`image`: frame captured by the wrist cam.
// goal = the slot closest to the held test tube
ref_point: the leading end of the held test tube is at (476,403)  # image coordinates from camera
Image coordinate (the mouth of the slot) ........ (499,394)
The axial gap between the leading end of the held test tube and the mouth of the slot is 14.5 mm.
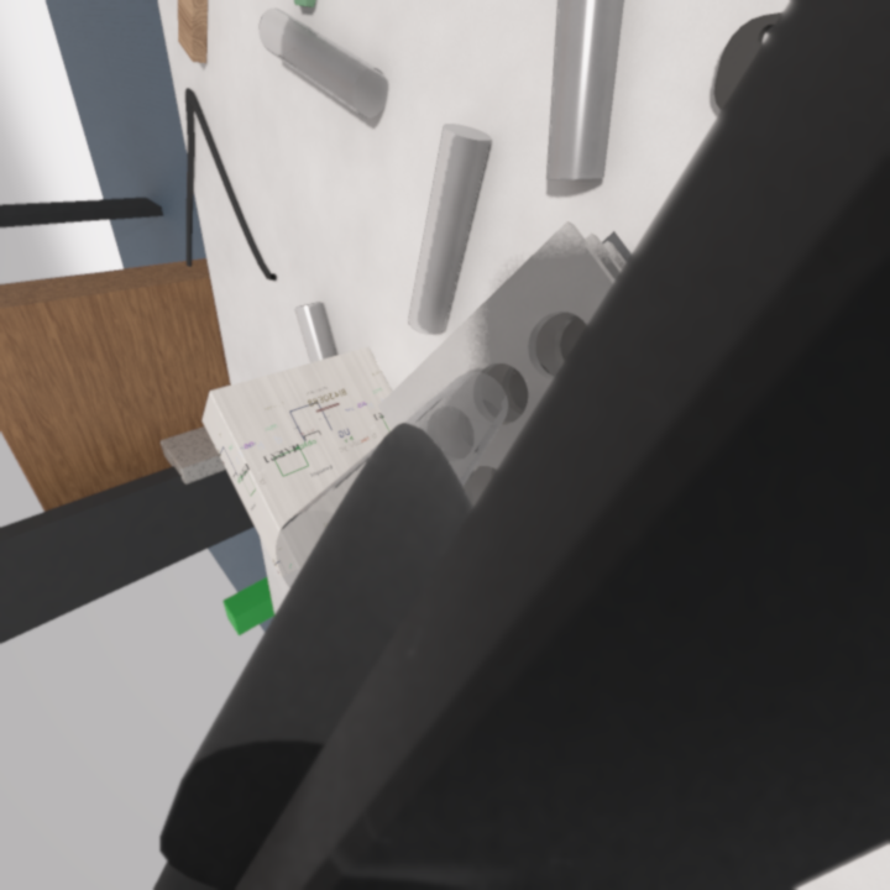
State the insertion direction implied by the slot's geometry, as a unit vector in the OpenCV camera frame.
[0.56, -0.20, 0.81]
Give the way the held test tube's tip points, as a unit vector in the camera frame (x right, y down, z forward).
[0.30, -0.36, 0.88]
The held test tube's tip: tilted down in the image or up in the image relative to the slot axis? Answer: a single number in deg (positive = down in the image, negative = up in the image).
-12
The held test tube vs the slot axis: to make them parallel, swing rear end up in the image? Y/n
yes
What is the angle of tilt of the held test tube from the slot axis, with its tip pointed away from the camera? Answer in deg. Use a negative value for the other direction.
+13
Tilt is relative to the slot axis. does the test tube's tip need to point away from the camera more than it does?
no
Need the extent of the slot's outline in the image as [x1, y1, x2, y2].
[473, 363, 528, 424]
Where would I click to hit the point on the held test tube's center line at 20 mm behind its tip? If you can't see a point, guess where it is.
(456,426)
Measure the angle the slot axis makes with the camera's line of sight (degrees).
28
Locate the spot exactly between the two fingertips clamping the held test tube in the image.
(381,491)
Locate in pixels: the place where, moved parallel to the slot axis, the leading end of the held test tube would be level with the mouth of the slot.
(501,397)
